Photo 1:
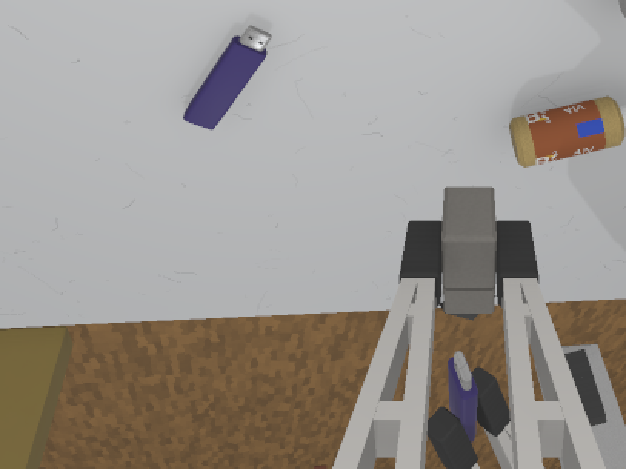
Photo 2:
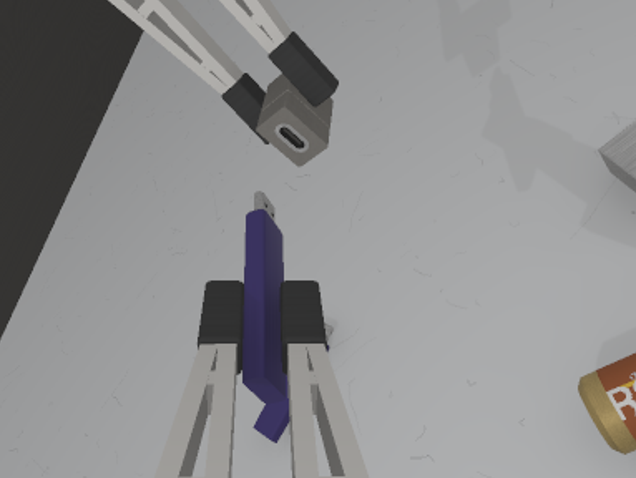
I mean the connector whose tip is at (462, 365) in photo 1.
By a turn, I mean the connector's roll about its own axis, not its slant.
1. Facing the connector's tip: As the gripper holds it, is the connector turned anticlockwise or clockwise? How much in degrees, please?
Clockwise, 25°
